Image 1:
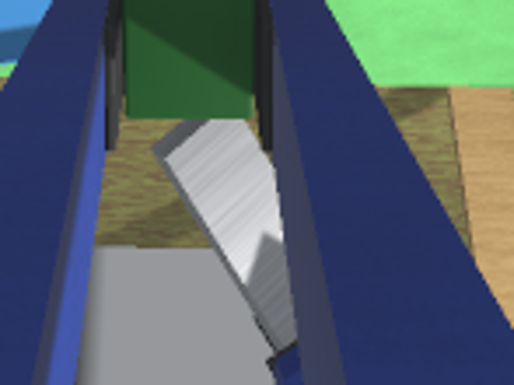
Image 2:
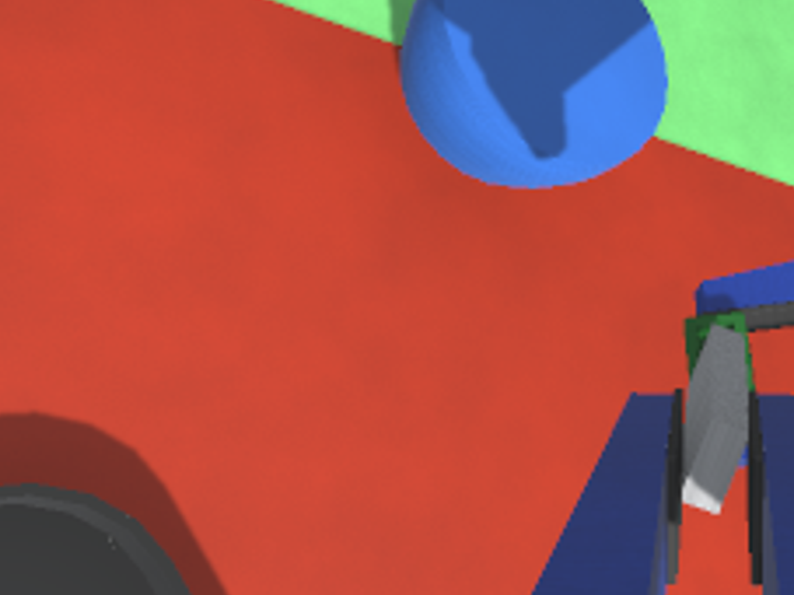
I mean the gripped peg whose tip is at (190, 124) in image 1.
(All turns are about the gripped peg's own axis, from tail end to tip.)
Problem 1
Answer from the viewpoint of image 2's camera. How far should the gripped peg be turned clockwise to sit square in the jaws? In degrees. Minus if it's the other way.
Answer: -20

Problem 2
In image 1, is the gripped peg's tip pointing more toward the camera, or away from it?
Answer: toward
